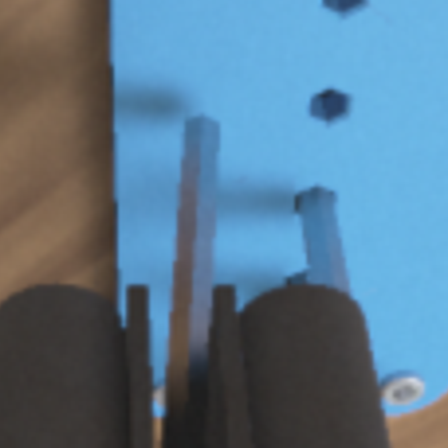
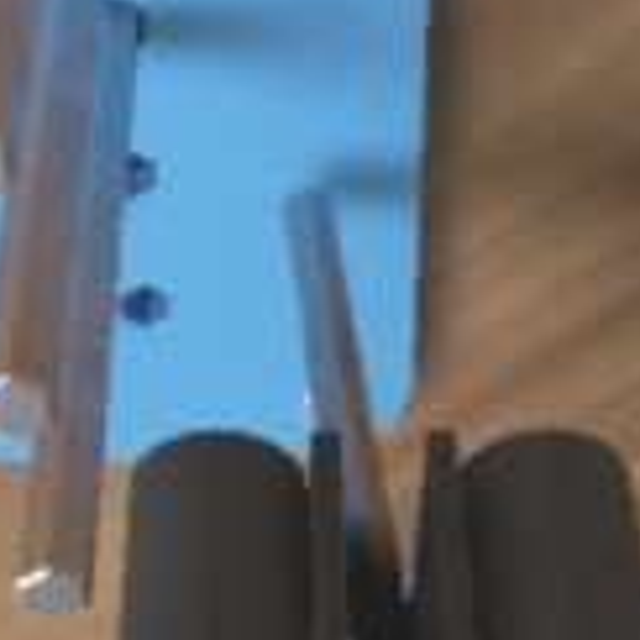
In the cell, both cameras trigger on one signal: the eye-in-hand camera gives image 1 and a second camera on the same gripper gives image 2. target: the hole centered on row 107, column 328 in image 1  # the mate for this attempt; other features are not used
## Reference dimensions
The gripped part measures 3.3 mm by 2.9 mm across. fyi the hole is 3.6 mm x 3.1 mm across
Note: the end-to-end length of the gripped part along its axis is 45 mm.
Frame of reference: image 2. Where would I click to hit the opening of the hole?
[131, 178]
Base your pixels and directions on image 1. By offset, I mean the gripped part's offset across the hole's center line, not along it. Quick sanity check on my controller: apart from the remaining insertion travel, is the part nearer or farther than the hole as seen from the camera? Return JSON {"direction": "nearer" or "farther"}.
{"direction": "nearer"}
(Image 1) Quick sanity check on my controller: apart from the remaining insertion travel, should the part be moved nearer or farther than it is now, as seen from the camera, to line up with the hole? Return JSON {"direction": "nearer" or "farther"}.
{"direction": "farther"}
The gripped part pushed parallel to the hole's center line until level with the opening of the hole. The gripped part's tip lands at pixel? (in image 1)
[199, 107]
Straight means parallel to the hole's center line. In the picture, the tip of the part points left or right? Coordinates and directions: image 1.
right
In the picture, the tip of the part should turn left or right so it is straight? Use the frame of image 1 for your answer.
left
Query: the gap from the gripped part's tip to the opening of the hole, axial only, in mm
2.7 mm
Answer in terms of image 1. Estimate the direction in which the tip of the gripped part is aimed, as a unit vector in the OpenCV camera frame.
[0.10, -0.75, 0.66]
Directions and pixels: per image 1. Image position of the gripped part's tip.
[201, 128]
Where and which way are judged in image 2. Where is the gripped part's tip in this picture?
[305, 206]
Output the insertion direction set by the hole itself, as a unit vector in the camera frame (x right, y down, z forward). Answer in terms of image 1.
[0.00, -0.76, 0.65]
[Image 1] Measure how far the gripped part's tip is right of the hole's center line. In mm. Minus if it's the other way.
-10.4
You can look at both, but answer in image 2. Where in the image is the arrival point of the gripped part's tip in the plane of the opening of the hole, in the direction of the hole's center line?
[304, 178]
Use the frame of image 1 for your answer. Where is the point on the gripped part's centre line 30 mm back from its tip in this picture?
[184, 414]
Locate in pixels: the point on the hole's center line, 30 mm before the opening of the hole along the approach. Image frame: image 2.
[100, 551]
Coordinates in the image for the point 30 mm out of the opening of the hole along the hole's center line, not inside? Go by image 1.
[384, 387]
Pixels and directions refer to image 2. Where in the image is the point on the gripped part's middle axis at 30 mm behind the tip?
[374, 597]
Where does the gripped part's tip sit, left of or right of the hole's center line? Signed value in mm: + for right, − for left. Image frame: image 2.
10.6
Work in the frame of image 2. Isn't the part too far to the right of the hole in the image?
Yes
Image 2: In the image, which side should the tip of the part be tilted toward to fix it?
Right
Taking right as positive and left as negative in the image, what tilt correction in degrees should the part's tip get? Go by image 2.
6°
